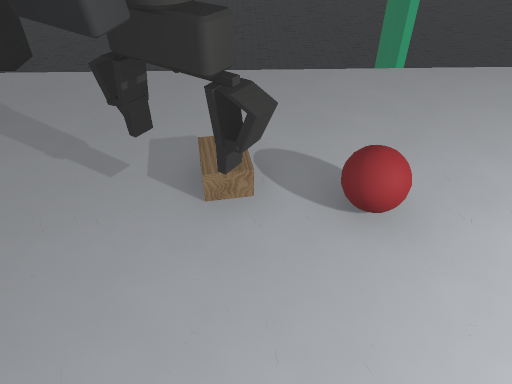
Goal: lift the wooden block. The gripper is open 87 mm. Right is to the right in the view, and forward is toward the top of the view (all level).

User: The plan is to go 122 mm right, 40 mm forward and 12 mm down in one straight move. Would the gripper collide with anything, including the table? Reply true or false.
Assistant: true
